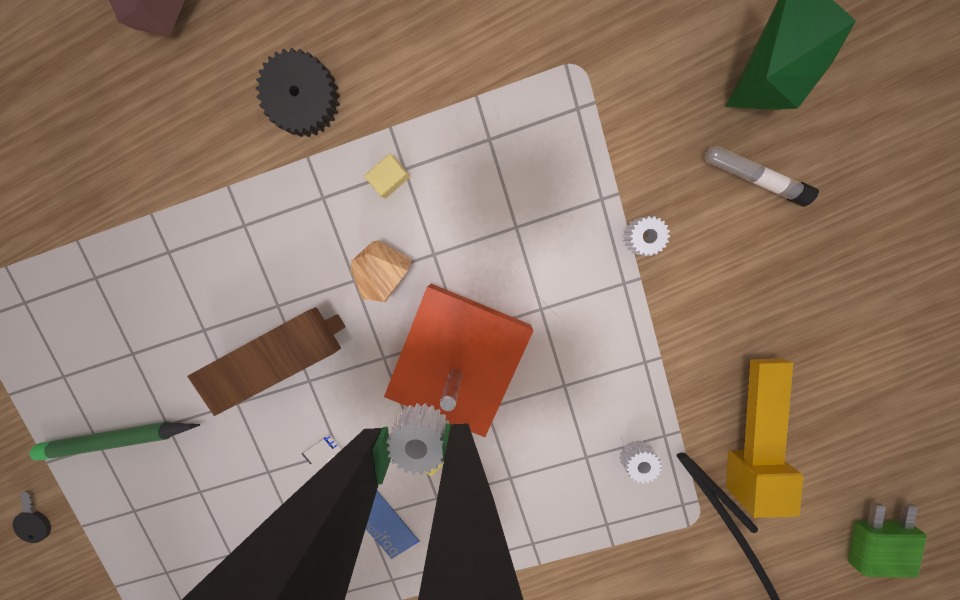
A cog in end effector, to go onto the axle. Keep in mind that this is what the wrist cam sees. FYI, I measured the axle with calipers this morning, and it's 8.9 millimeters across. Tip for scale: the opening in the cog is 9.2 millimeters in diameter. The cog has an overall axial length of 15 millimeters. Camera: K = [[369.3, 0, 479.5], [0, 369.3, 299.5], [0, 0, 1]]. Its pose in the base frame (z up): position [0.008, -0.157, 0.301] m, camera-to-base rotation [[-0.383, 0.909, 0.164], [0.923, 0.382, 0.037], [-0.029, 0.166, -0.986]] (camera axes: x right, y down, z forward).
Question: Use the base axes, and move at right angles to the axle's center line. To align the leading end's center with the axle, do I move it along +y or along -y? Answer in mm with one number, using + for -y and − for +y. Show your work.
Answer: Move right ≈ 8.3 mm, along [-0.09, 1.00, 0.00]
Move farther from the camera ≈ 5.5 mm, along [1.00, 0.09, 0.00]
y: 8.3 × 1.0 + 5.5 × 0.09 = 8.8 mm
Answer: -8.8

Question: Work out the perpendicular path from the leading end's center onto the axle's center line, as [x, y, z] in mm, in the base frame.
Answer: [4.7, 8.8, 0.0]

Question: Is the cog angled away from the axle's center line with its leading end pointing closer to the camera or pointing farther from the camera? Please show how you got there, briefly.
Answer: If it were straight, the cog would be seen about 30° from end-on
It's seen about 35° from end-on
Its back end leans 35 - 30 = 5° farther from the camera, so its leading end points closer to the camera
Answer: Closer

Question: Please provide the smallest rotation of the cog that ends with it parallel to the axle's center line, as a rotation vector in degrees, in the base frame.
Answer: [2, -5, 0]

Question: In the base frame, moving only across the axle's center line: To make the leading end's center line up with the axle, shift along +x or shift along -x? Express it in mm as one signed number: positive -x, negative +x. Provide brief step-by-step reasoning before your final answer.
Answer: Move right ≈ 8.3 mm, along [-0.09, 1.00, 0.00]
Move farther from the camera ≈ 5.5 mm, along [1.00, 0.09, 0.00]
x: 8.3 × -0.09 + 5.5 × 1.0 = 4.8 mm
Answer: -4.8

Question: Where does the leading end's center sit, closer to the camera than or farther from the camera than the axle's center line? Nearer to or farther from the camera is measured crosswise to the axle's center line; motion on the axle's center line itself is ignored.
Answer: Closer

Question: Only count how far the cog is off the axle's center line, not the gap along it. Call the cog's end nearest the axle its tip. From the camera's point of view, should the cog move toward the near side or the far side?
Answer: Toward the far side.

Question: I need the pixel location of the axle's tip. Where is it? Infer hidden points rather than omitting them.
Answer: [447, 404]

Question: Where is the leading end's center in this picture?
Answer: [422, 428]

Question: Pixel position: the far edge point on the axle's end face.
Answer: [445, 410]

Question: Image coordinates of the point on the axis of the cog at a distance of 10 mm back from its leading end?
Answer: [418, 442]

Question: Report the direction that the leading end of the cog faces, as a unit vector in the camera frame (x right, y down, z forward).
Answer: [0.03, -0.25, 0.97]

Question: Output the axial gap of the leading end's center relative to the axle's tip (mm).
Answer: 39.8 mm

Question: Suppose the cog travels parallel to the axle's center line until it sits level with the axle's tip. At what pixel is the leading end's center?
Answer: [435, 391]

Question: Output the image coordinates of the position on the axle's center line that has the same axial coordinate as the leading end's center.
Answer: [437, 444]
